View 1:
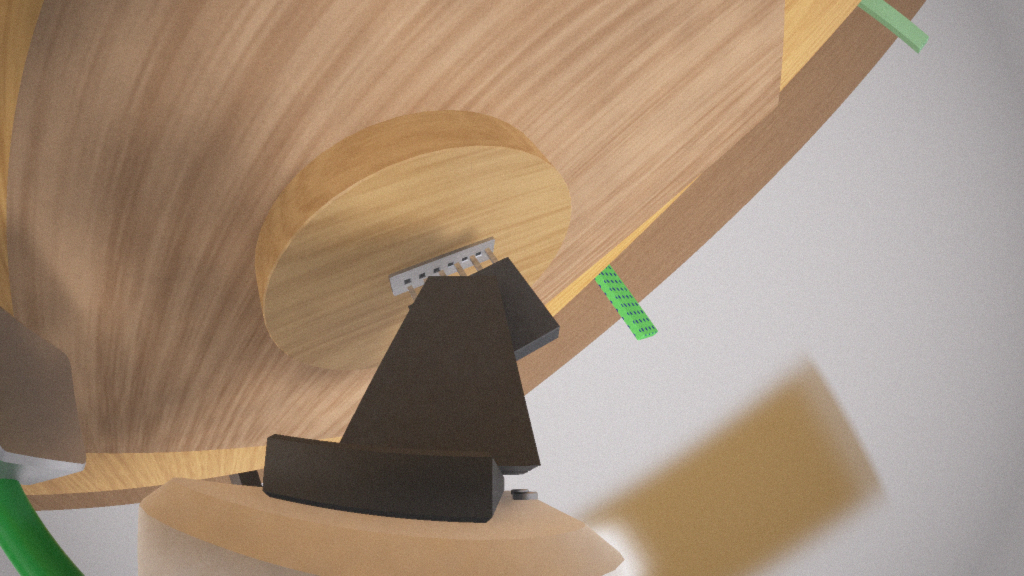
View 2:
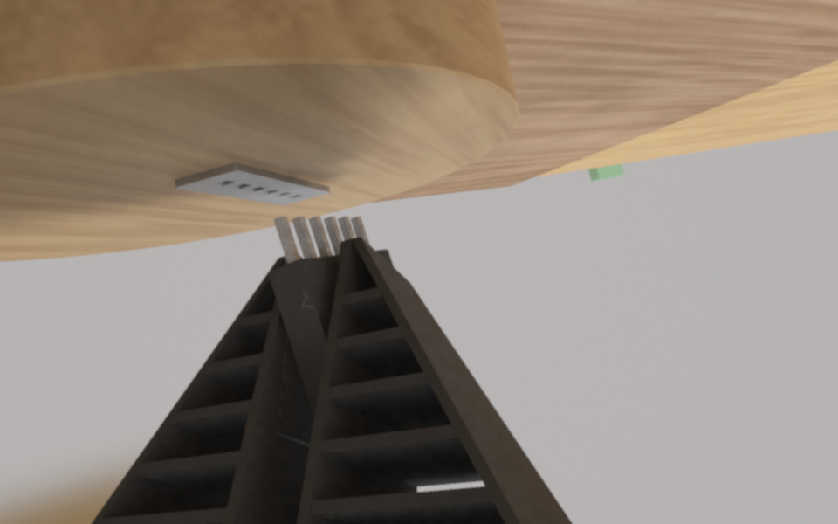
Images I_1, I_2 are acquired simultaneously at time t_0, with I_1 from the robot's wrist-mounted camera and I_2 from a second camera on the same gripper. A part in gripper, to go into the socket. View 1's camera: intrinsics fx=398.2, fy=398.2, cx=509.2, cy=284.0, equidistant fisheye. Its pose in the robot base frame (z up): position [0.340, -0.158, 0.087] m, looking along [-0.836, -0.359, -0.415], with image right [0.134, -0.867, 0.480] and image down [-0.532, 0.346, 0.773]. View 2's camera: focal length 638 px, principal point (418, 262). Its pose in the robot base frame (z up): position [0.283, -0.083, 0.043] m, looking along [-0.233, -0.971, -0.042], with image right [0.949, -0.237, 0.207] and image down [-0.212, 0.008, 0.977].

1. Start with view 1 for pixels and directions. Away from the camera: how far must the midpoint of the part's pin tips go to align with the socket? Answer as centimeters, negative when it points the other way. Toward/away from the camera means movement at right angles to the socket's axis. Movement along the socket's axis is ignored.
1.1
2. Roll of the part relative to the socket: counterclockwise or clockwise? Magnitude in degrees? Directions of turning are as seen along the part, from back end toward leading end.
counterclockwise, 7 degrees
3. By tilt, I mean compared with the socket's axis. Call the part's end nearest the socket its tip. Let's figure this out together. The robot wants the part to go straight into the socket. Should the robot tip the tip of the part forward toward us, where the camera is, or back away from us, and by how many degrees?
Forward toward us, 6 degrees.
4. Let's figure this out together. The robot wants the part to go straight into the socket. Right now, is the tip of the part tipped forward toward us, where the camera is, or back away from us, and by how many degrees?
Back away from us, 6 degrees.
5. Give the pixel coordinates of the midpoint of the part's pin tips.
(448, 268)
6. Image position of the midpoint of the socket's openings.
(444, 267)
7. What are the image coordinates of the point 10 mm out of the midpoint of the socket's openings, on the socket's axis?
(457, 291)
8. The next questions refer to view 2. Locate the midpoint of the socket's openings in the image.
(263, 190)
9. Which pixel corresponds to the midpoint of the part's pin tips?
(321, 217)
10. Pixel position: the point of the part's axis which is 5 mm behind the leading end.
(330, 245)
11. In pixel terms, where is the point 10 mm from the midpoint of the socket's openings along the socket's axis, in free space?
(274, 245)
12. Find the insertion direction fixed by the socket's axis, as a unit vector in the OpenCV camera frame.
[-0.21, -0.98, 0.04]
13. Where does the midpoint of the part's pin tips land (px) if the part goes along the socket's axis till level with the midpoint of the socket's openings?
(313, 175)
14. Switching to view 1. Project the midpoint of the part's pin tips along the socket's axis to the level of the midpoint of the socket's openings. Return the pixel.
(438, 249)
